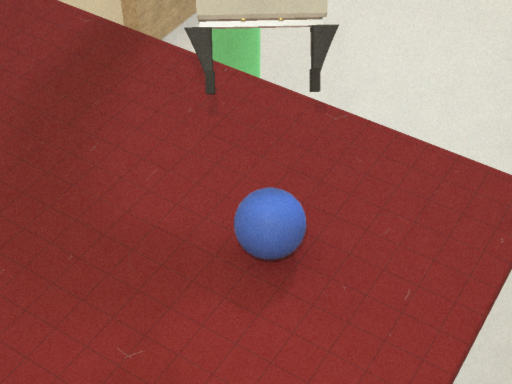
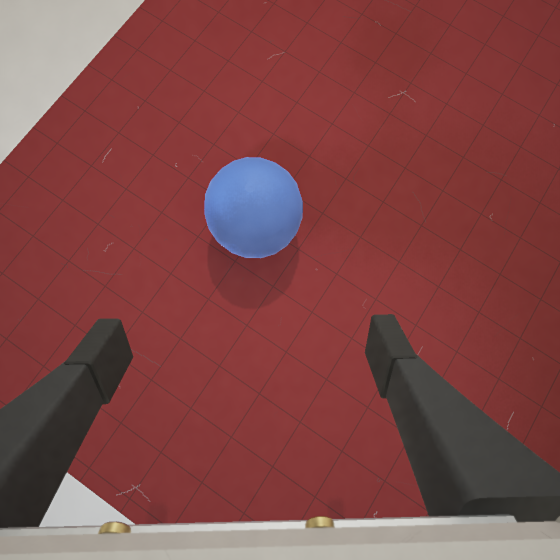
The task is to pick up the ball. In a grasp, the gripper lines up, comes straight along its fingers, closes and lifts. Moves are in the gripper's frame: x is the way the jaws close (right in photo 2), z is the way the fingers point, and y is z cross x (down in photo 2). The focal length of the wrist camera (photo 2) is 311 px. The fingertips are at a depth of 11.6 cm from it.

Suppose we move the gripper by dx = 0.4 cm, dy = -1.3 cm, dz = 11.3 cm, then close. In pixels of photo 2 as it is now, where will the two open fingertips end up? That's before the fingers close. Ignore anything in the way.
(197, 207) and (332, 206)

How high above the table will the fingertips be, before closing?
4.4 cm

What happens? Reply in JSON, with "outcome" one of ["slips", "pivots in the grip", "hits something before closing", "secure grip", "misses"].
{"outcome": "secure grip"}

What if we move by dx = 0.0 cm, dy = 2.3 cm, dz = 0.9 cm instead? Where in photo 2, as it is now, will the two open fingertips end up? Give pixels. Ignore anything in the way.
(149, 365) and (354, 361)
